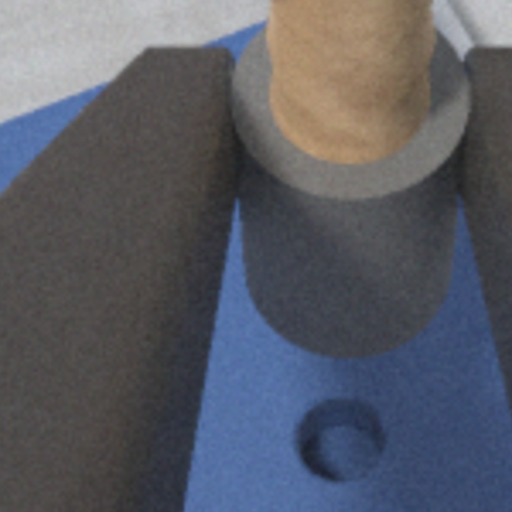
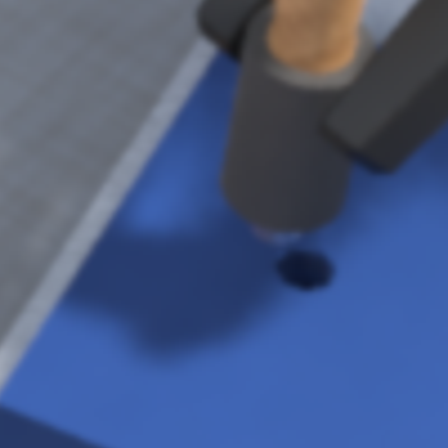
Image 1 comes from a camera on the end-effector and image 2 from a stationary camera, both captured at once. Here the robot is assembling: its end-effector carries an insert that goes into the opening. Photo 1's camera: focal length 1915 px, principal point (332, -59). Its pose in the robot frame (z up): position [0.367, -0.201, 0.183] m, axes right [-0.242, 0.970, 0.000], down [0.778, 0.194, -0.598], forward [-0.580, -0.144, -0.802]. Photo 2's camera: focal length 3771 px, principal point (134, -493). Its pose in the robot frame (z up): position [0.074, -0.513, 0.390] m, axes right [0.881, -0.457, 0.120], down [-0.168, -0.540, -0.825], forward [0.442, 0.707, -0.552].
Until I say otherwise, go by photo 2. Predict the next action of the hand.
Move the insert 5.0 mm right and 5.3 mm farther from the camera. Then push it straight in.
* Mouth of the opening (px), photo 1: (340, 437)
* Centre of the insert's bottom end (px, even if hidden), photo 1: (347, 299)
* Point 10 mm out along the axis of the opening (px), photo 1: (340, 390)
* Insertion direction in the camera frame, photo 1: [0.00, 0.60, 0.80]
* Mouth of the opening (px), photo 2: (304, 268)
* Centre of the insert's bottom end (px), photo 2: (275, 225)
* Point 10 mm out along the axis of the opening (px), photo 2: (315, 215)
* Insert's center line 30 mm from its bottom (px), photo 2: (308, 57)
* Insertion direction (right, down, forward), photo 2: [-0.12, 0.82, 0.55]
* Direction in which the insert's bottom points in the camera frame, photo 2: [-0.12, 0.82, 0.55]
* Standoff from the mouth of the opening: 11.9 mm
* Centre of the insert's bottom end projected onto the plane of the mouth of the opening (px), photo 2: (263, 288)
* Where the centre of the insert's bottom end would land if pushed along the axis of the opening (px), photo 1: (346, 359)
